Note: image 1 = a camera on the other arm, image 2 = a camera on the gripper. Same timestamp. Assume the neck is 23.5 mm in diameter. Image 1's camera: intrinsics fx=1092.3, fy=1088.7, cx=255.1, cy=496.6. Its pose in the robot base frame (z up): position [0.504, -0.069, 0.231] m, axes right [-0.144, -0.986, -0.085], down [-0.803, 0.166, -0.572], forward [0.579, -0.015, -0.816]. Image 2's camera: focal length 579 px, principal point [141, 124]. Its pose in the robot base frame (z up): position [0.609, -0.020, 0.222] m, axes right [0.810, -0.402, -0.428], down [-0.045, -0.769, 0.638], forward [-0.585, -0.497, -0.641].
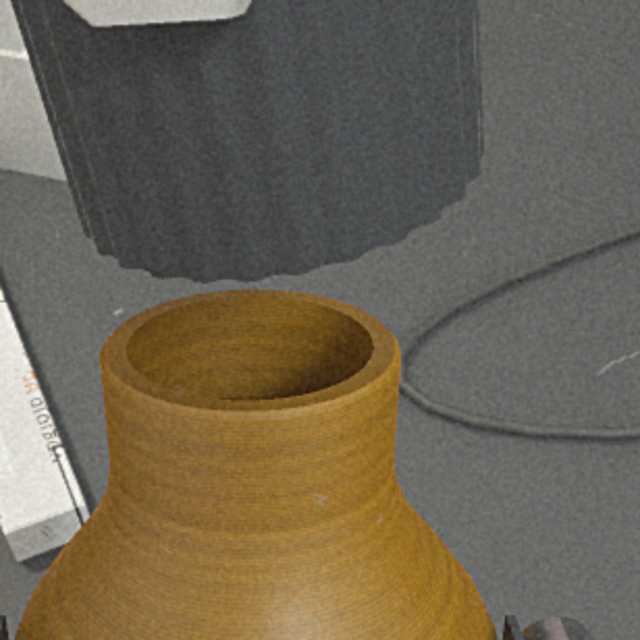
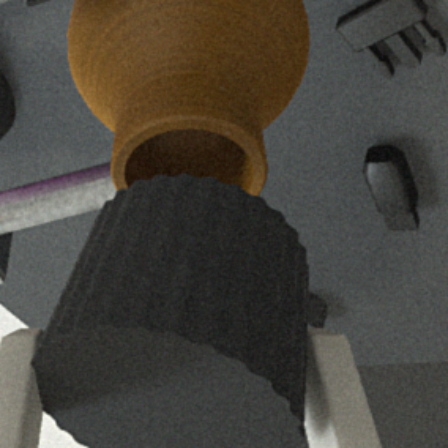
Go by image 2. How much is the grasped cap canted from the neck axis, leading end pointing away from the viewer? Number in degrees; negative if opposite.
7
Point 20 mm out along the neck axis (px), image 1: [245, 76]
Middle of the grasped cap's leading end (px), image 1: [277, 173]
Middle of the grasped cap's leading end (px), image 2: [196, 258]
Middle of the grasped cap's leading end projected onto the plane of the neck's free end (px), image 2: [194, 185]
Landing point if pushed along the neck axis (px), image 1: [278, 341]
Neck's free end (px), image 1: [250, 343]
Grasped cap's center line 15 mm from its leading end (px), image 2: [173, 355]
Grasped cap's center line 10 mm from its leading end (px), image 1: [253, 33]
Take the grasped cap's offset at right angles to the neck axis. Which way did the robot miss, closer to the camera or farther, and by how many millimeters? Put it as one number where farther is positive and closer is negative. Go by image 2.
+2 mm
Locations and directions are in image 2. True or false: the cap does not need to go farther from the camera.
True
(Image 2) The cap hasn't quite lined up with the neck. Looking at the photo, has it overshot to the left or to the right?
It has overshot to the right.
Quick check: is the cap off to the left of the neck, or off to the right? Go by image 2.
It's off to the right.
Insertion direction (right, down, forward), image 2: [0.05, -0.66, 0.75]
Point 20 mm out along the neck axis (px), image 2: [190, 294]
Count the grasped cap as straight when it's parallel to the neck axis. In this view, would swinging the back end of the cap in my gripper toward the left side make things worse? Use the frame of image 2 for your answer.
Yes
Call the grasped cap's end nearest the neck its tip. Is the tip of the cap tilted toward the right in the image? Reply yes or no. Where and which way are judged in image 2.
yes
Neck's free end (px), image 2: [188, 176]
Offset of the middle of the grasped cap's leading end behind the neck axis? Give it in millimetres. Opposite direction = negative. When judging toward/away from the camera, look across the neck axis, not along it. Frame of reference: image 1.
0
